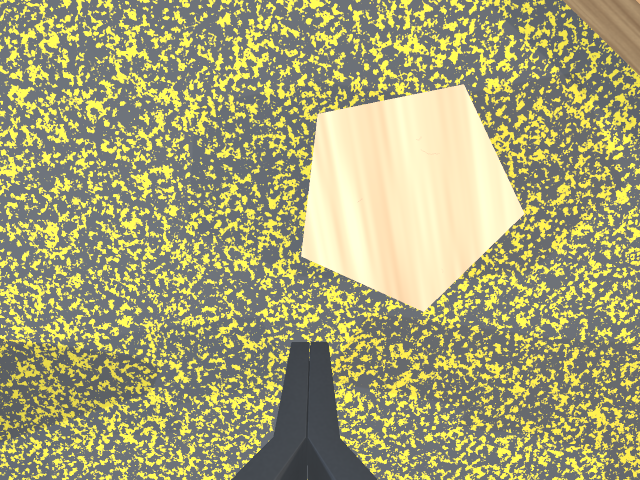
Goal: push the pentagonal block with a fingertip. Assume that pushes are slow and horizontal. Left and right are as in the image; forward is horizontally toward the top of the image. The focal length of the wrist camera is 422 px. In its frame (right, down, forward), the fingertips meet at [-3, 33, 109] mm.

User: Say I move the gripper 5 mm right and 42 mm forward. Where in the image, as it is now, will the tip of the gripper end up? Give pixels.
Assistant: [331, 205]

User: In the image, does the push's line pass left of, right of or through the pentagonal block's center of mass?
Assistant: Left of it

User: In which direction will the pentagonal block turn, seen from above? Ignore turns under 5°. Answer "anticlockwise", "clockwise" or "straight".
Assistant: clockwise
